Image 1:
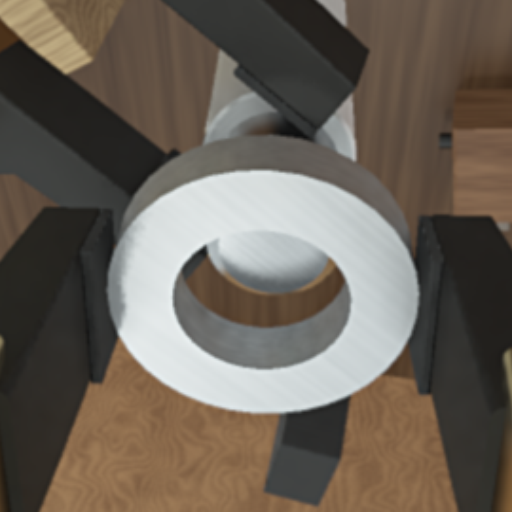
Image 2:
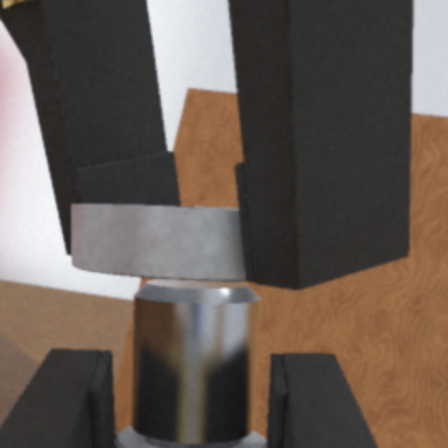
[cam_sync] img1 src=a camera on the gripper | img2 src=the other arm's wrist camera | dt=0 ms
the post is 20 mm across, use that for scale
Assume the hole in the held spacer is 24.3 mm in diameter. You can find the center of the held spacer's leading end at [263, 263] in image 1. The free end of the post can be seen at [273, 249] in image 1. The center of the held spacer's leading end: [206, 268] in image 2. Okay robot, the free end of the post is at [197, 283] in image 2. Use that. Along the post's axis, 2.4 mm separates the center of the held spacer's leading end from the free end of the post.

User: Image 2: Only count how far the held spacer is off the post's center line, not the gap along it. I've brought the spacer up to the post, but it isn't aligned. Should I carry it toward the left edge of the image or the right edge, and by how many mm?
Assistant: The left edge, 1.4 mm

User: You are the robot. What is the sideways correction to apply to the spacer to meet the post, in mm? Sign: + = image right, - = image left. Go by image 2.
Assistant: -1.4 mm

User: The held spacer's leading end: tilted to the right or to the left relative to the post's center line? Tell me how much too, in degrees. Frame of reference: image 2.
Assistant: 0.0°
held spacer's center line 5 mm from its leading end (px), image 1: [262, 285]
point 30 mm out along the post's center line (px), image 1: [266, 397]
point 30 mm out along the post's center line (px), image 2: [205, 77]
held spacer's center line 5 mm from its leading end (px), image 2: [208, 235]
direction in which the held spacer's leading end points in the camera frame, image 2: [-0.03, 0.96, 0.27]
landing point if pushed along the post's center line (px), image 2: [206, 284]
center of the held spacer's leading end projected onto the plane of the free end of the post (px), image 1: [264, 253]

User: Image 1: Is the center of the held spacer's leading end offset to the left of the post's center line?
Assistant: yes

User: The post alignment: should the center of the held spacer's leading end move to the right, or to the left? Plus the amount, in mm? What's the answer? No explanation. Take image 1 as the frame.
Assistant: 1.3 mm right
